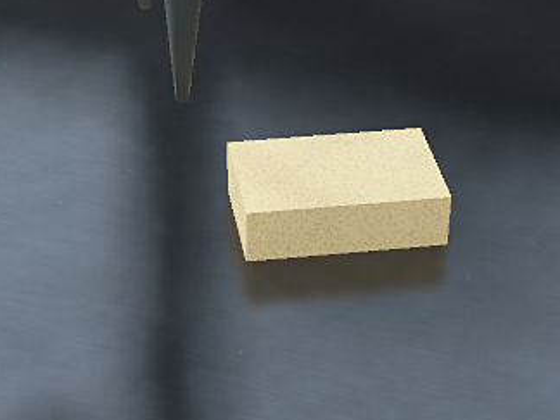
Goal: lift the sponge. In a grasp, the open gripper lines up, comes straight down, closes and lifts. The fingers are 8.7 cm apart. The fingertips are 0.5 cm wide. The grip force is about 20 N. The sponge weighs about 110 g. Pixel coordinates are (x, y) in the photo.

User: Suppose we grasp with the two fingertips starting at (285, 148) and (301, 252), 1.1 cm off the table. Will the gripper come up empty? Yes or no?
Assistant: No
